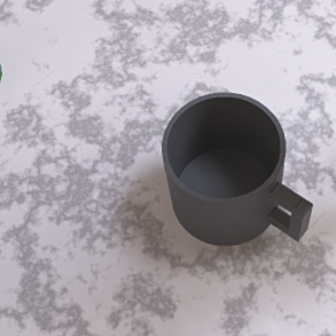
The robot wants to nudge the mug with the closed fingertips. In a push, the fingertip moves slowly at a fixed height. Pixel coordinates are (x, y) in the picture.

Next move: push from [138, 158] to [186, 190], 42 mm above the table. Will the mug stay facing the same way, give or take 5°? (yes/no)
no
